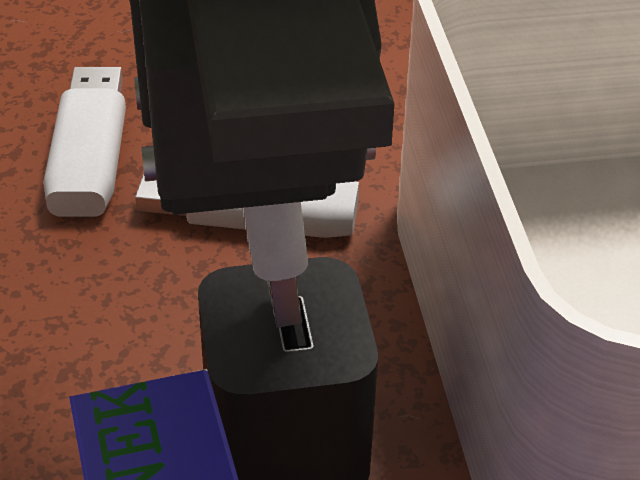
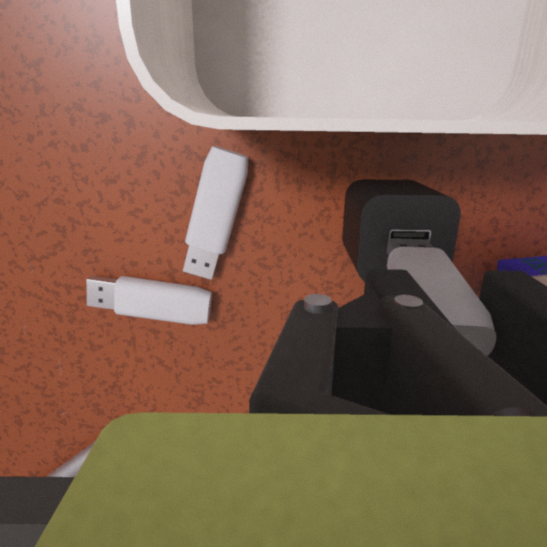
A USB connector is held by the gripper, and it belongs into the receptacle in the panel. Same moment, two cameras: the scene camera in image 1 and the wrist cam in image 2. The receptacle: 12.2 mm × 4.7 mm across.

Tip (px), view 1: (284, 303)
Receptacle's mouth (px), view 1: (293, 323)
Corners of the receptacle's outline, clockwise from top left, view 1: (275, 300), (300, 297), (311, 347), (284, 350)
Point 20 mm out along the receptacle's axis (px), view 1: (293, 241)
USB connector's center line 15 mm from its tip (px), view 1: (275, 238)
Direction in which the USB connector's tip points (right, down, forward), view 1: [0.08, 0.76, 0.64]
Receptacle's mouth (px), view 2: (409, 238)
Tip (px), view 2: (407, 245)
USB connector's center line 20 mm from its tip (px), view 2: (422, 274)
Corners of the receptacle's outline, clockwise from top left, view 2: (390, 230), (430, 231), (427, 245), (389, 245)
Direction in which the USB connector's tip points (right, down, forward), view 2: [0.08, -0.43, 0.90]
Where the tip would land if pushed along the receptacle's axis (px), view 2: (403, 242)
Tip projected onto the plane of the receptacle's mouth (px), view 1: (284, 317)

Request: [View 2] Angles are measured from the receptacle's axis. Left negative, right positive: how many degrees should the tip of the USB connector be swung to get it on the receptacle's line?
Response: -4.6°

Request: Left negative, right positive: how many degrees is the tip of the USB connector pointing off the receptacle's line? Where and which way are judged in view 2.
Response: 4.6°

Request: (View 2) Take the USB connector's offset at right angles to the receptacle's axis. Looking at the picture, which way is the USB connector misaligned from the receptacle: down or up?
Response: Down

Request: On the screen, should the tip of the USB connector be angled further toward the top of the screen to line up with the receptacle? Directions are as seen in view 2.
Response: No

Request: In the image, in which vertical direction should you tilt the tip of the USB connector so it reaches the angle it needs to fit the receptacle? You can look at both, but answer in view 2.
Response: Down

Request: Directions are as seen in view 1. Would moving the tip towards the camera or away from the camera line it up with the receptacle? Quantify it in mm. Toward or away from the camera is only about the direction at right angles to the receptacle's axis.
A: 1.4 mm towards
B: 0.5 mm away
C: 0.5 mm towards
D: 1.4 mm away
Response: A

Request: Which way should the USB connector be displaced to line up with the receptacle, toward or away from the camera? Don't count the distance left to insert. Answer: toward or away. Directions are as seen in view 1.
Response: toward
